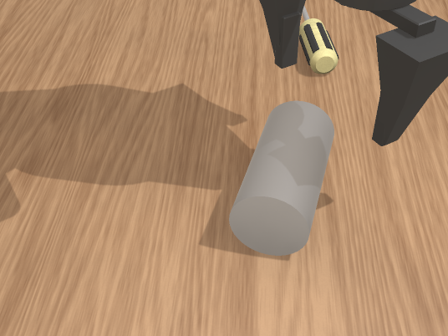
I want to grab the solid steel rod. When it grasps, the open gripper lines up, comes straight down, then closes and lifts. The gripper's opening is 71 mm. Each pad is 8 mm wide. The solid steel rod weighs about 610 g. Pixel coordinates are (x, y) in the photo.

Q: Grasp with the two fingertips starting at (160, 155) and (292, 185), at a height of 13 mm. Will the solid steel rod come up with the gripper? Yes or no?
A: No
